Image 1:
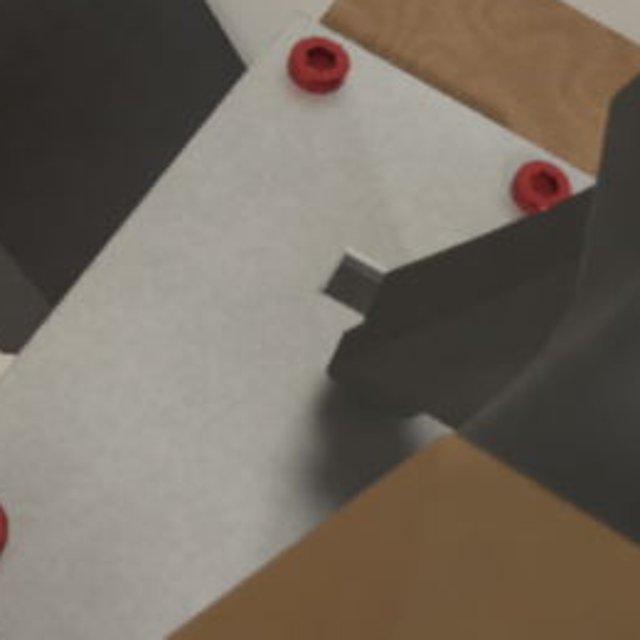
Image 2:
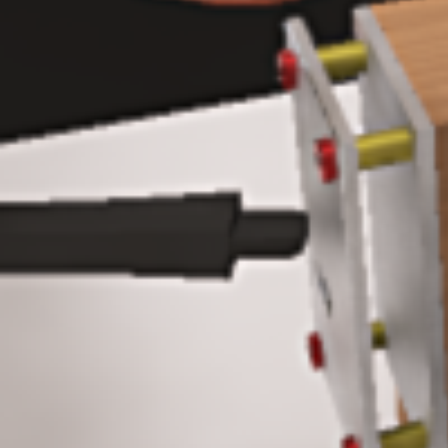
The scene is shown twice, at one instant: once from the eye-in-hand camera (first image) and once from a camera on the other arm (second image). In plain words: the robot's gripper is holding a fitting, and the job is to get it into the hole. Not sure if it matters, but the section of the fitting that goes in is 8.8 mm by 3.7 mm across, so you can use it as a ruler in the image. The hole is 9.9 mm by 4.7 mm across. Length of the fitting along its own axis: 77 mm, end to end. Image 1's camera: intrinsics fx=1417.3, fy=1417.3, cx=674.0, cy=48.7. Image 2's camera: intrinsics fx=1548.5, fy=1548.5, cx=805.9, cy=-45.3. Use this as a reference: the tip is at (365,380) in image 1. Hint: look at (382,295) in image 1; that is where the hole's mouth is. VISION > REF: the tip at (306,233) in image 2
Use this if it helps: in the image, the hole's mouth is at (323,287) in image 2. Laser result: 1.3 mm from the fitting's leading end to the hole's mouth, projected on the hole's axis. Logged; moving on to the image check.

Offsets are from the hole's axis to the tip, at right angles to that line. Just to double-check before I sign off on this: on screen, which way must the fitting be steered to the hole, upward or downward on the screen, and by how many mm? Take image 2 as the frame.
Downward, 9 mm
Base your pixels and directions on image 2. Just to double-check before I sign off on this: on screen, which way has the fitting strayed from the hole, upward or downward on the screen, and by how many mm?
Upward, 9 mm
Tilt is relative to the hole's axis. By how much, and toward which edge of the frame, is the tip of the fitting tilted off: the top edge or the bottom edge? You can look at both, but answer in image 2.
13° toward the bottom edge
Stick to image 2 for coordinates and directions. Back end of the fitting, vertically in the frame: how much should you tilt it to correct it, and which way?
13°, down
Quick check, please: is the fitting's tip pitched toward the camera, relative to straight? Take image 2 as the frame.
Yes
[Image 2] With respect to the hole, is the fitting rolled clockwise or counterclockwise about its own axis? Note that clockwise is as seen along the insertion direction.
counterclockwise
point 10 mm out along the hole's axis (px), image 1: (409,242)
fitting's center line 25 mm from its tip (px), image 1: (524,309)
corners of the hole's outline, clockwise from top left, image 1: (347,250), (440,301), (417,341), (322,289)
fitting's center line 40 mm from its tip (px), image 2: (26,237)
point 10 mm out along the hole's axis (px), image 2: (256,304)
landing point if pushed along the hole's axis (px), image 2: (315,231)
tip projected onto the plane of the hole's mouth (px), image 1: (362,386)
